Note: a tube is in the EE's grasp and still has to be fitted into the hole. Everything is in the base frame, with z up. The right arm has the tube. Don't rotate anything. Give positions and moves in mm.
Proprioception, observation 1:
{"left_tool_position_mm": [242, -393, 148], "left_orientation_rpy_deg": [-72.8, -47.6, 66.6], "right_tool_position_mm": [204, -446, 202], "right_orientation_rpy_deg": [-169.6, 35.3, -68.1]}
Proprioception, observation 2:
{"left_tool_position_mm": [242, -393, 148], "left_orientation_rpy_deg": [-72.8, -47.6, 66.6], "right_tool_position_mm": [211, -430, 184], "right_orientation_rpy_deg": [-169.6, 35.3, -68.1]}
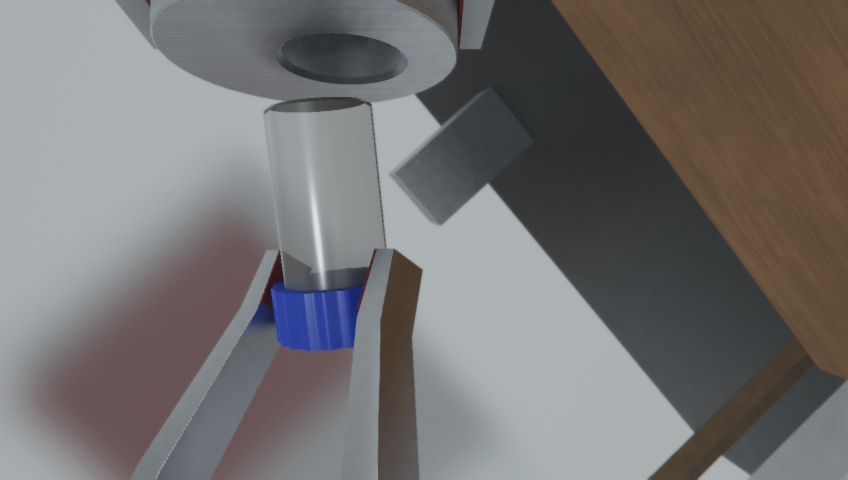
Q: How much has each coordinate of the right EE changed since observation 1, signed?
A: [7, 16, -18]
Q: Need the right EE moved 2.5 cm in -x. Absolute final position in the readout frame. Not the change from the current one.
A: [186, -430, 184]
